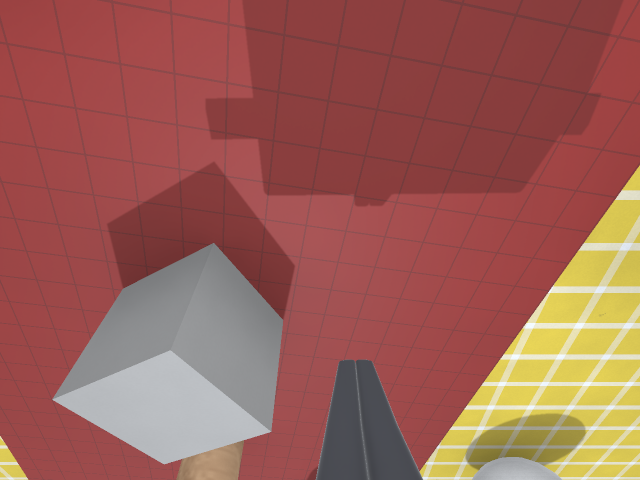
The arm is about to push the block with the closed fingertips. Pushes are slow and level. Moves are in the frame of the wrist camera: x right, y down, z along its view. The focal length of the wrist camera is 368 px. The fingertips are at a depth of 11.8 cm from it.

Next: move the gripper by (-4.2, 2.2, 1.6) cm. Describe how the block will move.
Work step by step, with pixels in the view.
The push goes from (355, 363) to (234, 409).
In the view, it goes mostly left.
The center of mass is at (189, 352). Projected to the push's height, it's at (171, 403).
The push's line passes below the center of mass.
Pushing left, below the center of mass, turns it clockwise.
Answer: It slides, and turns clockwise by about 15° (seen from above).
